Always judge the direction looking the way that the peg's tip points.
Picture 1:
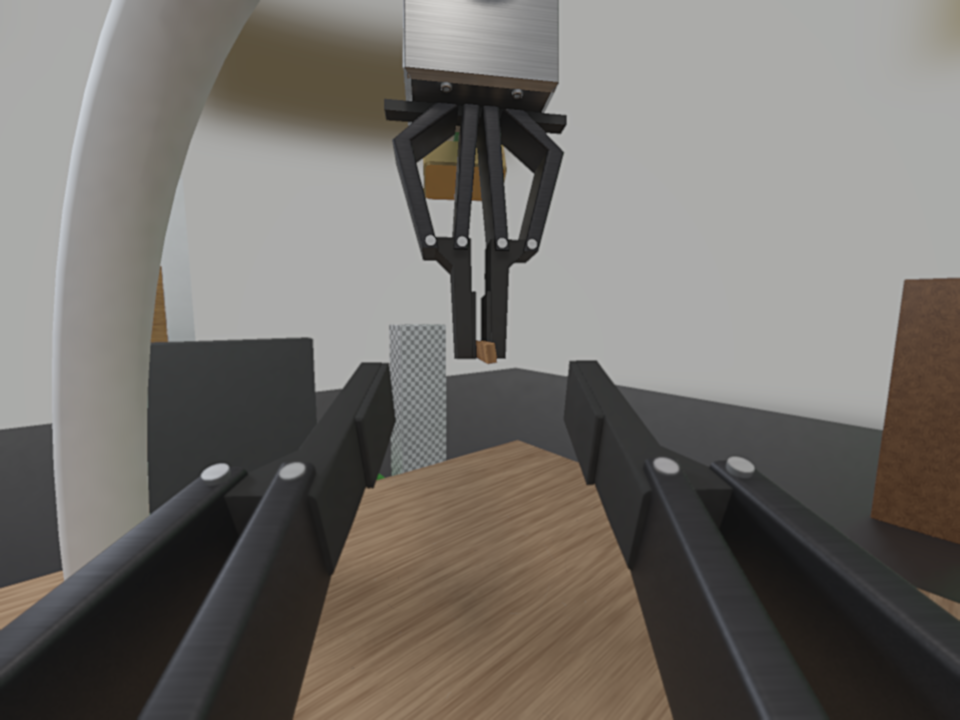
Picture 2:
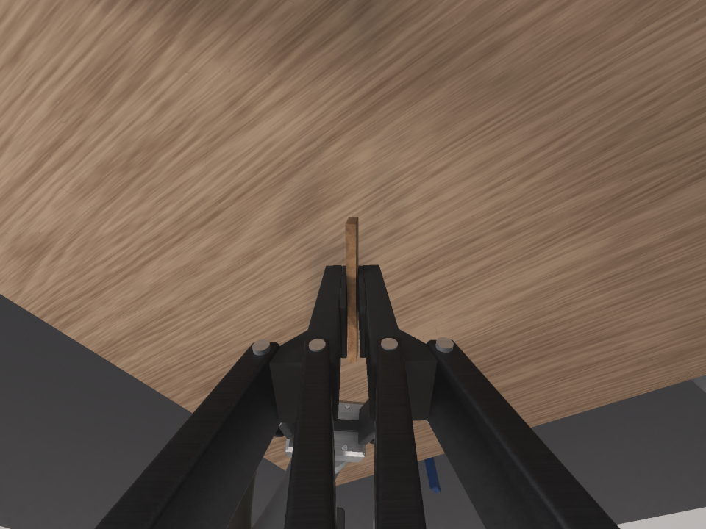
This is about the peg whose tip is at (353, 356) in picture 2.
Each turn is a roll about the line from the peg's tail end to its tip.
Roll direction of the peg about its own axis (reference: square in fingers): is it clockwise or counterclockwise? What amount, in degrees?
9 degrees clockwise
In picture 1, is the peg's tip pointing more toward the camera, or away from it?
toward
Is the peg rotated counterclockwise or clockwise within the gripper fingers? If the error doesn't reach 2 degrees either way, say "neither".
clockwise
